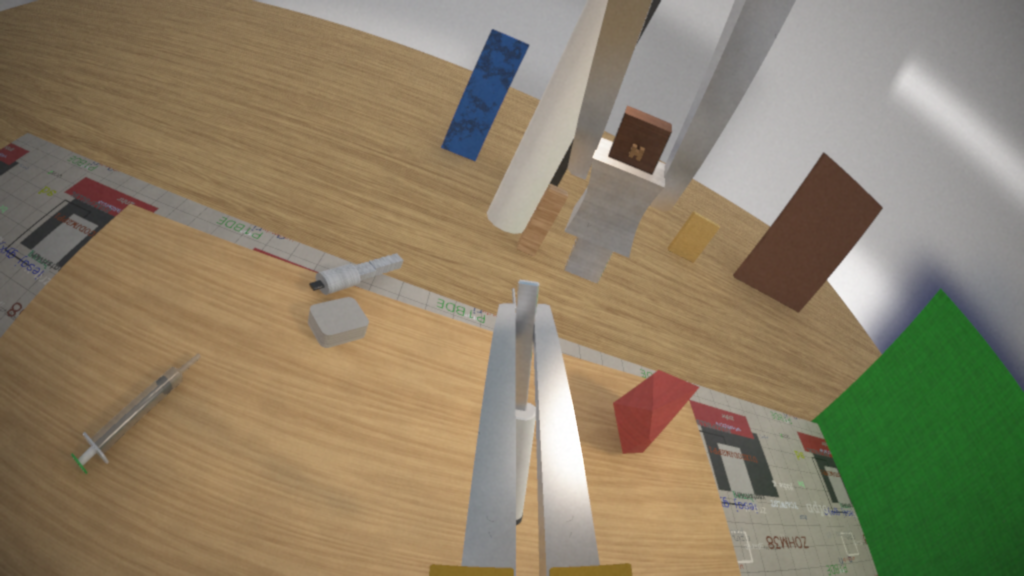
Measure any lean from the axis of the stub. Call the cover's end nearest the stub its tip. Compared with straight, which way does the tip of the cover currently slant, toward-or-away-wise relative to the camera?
Away from the camera
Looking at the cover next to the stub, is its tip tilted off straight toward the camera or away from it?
Its tip is tilted off away from the camera.
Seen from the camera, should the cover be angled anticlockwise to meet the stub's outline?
Yes
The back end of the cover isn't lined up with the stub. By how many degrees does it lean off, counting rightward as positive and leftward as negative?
+12°
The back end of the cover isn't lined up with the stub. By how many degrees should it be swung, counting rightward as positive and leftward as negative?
-12°
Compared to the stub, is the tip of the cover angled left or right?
Left.
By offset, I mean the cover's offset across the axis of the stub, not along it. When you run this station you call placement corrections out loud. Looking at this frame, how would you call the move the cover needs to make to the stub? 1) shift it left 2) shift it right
1
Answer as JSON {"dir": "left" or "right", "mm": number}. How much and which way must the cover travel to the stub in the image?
{"dir": "left", "mm": 16}
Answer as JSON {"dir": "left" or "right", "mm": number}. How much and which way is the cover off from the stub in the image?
{"dir": "right", "mm": 16}
